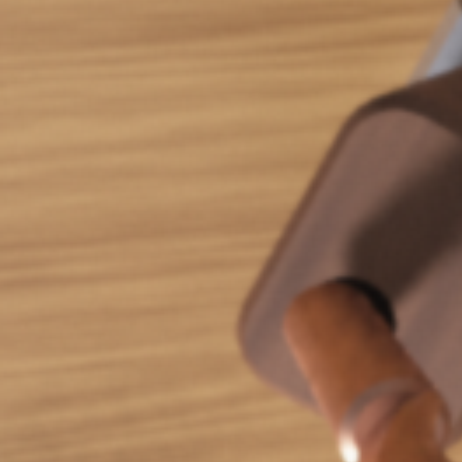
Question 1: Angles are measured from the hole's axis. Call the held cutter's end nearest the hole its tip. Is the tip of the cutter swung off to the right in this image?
No.
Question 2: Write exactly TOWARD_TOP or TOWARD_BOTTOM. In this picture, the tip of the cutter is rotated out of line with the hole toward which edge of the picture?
TOWARD_BOTTOM
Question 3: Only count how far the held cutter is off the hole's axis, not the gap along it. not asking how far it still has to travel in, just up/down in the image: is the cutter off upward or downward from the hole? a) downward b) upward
b
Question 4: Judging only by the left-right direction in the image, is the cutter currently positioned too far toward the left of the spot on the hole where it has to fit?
Yes
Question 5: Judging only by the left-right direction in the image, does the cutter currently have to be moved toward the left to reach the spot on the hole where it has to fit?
No
